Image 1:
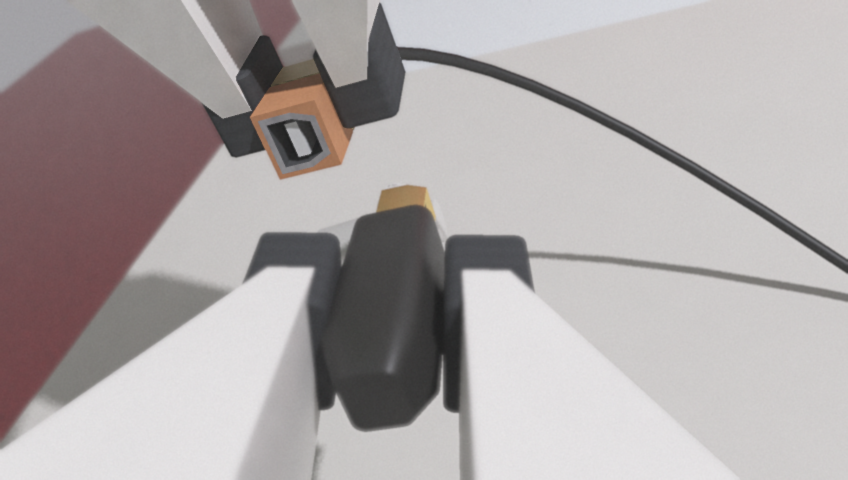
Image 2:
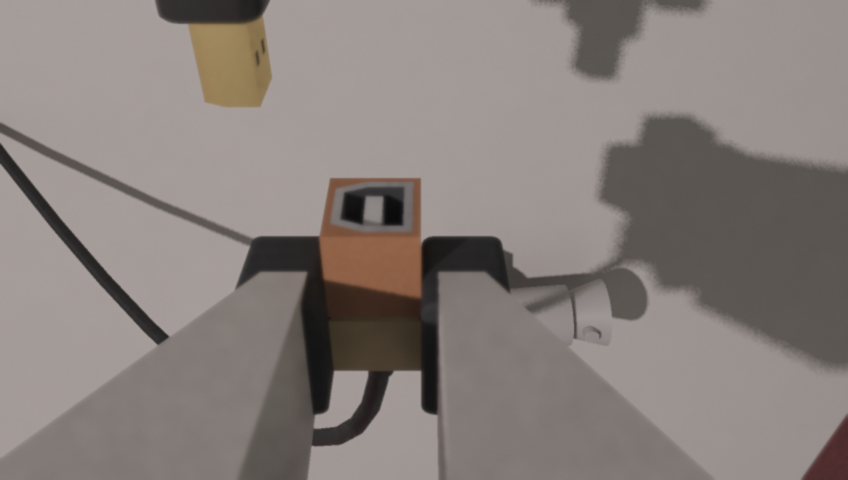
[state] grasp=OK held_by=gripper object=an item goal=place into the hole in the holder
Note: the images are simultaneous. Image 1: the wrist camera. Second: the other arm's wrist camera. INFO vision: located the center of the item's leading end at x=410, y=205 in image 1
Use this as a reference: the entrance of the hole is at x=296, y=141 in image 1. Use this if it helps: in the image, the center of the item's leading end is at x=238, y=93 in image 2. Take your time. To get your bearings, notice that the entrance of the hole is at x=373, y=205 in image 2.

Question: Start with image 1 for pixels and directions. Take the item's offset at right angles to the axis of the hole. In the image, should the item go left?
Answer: Yes

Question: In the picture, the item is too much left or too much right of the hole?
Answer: Too much right

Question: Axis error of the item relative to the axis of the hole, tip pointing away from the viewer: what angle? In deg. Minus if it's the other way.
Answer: 1
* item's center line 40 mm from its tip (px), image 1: x=378, y=379
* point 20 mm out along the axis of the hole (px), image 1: x=266, y=202
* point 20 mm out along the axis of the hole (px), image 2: x=365, y=53
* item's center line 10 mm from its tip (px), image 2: x=224, y=18
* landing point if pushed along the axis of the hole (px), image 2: x=249, y=155
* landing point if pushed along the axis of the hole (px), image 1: x=415, y=177
